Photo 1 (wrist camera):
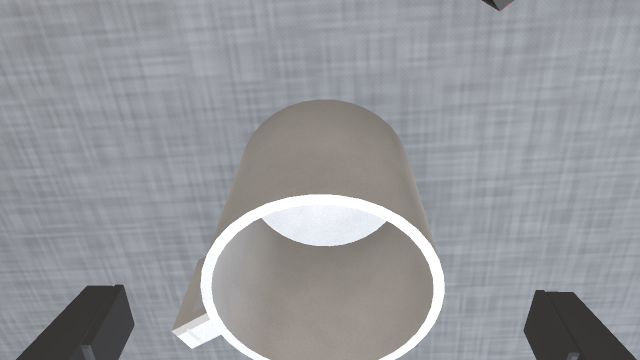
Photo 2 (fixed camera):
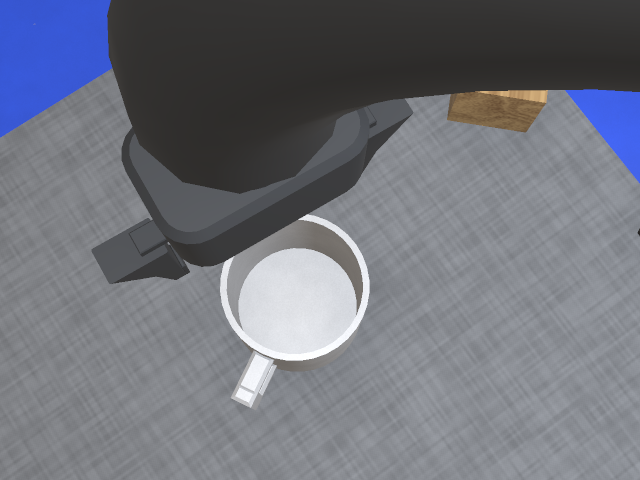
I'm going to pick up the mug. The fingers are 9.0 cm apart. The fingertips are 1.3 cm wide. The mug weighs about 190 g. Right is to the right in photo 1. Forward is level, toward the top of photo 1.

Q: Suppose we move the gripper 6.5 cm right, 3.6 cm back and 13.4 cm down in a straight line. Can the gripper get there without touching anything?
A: No.
